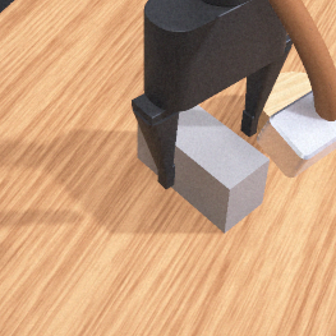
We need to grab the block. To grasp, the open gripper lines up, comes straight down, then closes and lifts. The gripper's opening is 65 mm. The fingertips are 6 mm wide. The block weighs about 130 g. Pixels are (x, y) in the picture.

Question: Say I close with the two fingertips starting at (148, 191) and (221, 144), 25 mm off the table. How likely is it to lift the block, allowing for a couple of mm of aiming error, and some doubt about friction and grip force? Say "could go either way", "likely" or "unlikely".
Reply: could go either way
